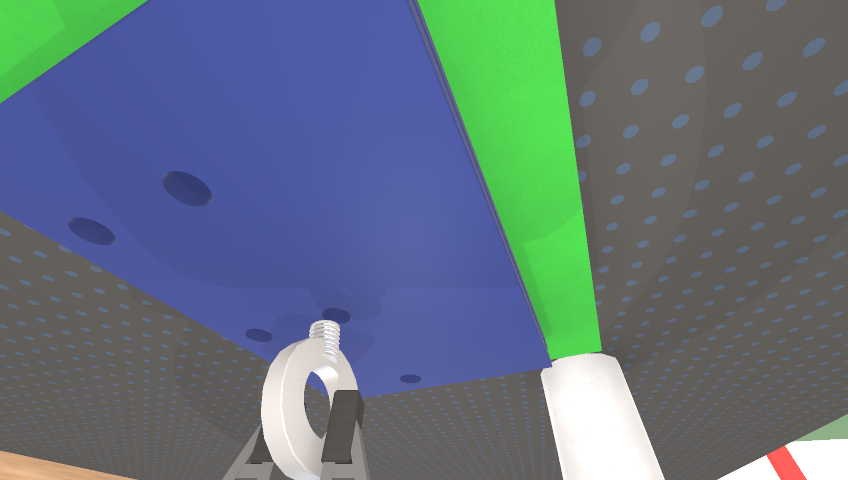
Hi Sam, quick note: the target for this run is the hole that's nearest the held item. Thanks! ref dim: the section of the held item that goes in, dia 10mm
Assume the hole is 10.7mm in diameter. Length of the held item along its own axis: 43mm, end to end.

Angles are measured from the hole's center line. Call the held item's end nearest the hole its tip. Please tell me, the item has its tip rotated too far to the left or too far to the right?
Too far to the left.
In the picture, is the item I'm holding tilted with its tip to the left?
Yes
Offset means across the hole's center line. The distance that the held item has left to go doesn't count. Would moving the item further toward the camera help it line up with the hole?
No
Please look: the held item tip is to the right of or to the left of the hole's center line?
left
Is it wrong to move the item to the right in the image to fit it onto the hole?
No
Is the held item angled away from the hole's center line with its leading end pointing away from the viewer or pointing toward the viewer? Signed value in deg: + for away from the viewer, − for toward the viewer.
2
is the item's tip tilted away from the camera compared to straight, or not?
yes
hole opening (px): (336, 316)
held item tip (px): (325, 327)
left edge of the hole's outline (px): (321, 313)
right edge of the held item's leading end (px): (339, 327)
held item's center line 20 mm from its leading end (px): (319, 386)
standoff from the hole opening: 7 mm
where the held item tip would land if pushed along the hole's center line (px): (329, 309)
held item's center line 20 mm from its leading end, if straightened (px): (311, 387)
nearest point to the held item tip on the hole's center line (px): (332, 333)
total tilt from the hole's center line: 7°
